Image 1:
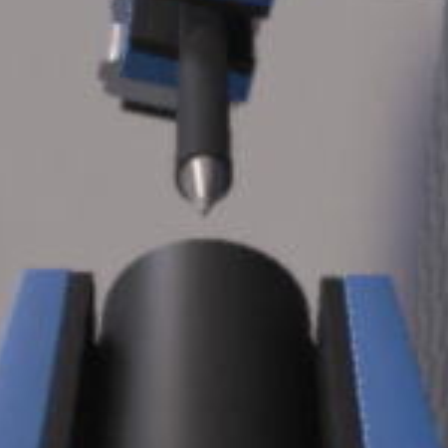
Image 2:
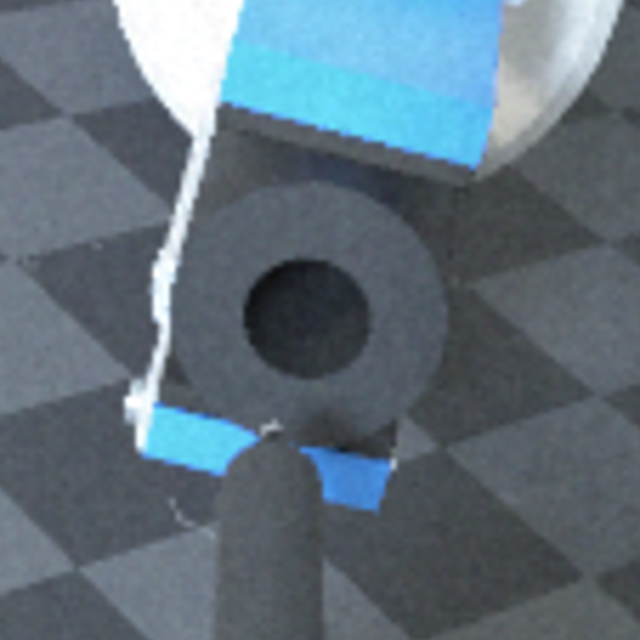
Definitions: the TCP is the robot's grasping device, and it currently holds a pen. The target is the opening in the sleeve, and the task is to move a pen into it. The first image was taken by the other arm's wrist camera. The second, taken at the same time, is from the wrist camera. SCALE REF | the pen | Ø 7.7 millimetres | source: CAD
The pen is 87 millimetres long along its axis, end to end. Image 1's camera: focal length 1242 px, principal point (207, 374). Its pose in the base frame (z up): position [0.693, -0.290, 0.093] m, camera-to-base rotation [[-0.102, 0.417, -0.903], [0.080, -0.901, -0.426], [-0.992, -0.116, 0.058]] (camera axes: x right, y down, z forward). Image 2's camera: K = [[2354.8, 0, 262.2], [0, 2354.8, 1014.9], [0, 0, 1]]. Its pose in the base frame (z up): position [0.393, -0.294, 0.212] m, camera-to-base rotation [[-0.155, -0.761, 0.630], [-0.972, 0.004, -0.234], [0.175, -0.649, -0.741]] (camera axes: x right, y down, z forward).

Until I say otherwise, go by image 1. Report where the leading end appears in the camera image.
(204, 213)
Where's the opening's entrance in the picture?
(206, 325)
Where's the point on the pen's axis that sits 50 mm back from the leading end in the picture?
(203, 59)
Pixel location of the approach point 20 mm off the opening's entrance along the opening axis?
(208, 227)
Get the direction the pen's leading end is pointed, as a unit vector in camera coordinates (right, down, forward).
[0.01, 0.59, -0.81]
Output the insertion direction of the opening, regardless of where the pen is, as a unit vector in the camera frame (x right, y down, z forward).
[-0.01, 0.65, -0.76]
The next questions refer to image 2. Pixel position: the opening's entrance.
(307, 319)
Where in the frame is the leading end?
(272, 427)
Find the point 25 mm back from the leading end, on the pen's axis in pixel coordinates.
(269, 597)
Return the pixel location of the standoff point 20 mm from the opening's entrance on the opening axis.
(288, 431)
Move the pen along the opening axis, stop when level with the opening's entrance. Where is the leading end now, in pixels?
(293, 309)
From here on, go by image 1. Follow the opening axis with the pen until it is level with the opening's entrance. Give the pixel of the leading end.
(201, 315)
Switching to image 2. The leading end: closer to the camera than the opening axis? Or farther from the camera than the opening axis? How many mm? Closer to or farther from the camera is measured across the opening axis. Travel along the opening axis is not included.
Closer, 1 mm
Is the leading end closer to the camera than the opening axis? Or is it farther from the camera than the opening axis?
Closer
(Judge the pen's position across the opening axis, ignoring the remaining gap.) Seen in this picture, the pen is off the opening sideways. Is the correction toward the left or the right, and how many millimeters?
Toward the right, 1 mm
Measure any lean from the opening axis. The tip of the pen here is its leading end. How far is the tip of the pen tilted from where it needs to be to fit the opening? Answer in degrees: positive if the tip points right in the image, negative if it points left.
-4°
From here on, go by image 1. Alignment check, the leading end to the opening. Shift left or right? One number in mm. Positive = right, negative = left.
+1
